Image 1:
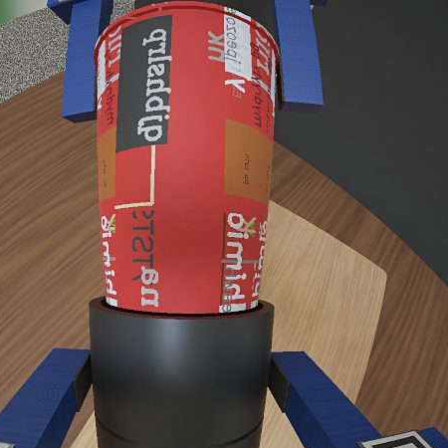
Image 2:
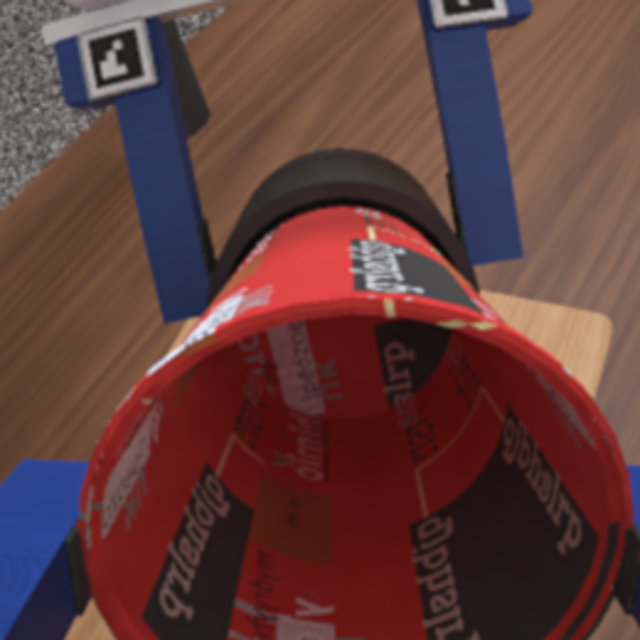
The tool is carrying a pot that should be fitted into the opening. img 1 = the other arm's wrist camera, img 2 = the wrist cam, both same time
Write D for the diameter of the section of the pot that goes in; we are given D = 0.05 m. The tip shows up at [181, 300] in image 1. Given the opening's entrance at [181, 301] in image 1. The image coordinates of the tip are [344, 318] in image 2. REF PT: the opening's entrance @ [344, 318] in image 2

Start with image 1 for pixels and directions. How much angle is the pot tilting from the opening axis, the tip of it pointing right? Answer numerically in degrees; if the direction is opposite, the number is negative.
0.0
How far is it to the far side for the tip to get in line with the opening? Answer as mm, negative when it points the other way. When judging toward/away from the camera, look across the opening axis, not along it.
0.0
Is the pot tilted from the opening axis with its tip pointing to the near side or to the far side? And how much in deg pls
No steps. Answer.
0.0°
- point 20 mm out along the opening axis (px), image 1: [183, 241]
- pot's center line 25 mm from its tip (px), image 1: [183, 224]
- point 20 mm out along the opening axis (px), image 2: [346, 352]
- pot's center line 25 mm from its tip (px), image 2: [346, 363]
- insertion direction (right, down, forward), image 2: [-0.02, -0.37, 0.93]
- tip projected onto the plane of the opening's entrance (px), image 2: [344, 318]
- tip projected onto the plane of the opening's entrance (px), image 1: [181, 301]
